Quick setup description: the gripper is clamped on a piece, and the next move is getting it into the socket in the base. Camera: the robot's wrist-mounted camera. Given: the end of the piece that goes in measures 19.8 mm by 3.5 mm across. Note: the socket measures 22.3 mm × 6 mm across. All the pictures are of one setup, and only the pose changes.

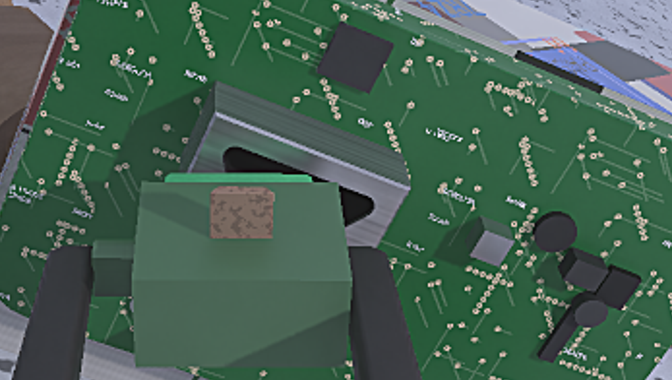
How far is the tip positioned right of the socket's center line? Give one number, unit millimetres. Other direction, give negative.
-8
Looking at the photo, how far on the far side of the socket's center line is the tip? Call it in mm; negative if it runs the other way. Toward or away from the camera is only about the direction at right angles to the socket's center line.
-3
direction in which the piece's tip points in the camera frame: [-0.01, -0.57, 0.82]
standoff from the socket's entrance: 3 mm

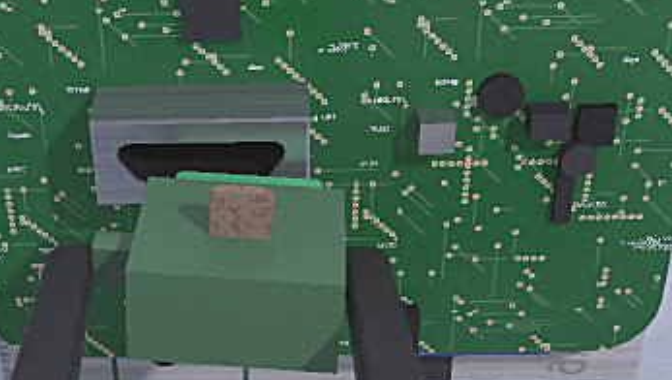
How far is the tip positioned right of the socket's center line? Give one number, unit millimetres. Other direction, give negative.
+7
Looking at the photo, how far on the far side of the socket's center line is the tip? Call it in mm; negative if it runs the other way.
+2
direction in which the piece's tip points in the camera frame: [0.07, -0.56, 0.83]
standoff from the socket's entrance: 2 mm

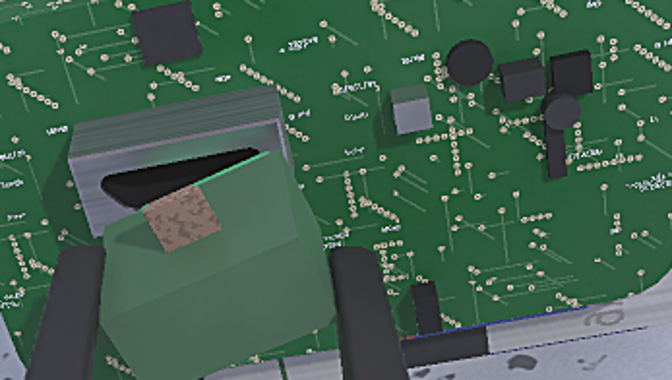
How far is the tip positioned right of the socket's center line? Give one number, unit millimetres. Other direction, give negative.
+4
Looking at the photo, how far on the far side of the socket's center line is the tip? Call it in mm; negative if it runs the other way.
-1
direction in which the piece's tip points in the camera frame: [-0.06, -0.54, 0.84]
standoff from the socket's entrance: 3 mm

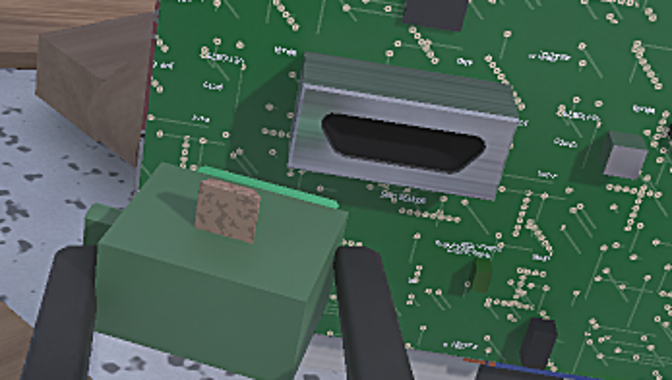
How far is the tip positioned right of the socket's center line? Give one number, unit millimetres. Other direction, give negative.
-18
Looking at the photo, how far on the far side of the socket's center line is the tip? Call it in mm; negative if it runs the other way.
+4
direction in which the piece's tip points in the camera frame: [0.30, -0.50, 0.82]
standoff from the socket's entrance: 7 mm

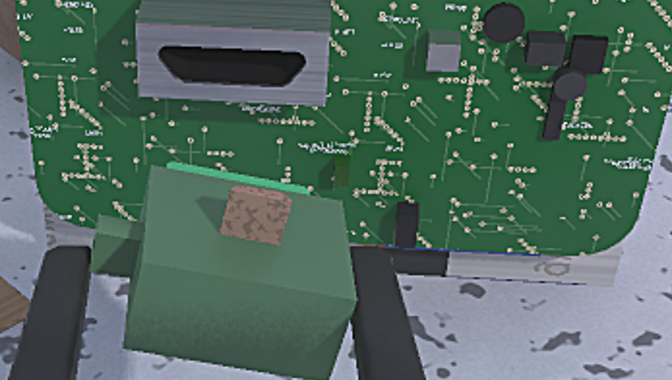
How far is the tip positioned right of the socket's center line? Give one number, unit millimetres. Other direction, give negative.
+3
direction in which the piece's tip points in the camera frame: [-0.01, -0.57, 0.82]
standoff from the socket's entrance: 30 mm

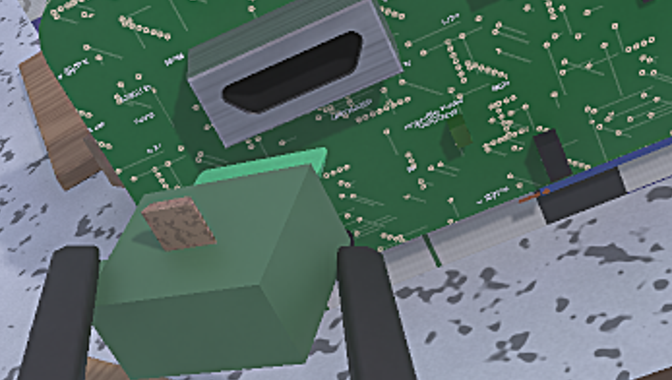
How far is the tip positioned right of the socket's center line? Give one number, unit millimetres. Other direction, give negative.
-5
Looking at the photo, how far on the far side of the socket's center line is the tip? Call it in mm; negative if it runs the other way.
+1
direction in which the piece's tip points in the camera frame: [0.31, -0.67, 0.67]
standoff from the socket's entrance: 25 mm

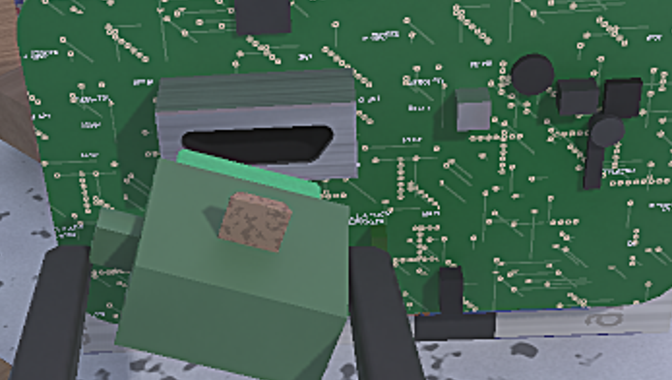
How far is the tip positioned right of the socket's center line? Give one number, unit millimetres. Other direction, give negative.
-1
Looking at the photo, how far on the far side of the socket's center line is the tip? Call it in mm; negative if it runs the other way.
-7
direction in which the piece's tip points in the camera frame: [0.08, -0.63, 0.77]
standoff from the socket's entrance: 18 mm

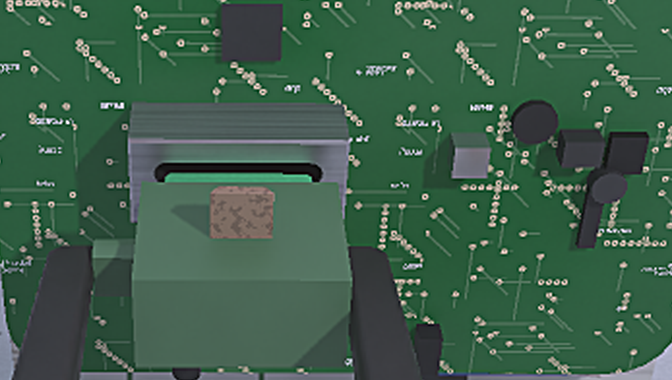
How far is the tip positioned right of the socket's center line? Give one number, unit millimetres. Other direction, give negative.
0
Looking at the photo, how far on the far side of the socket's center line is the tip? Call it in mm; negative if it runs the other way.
0
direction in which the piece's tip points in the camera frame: [-0.01, -0.57, 0.82]
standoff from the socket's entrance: 0 mm
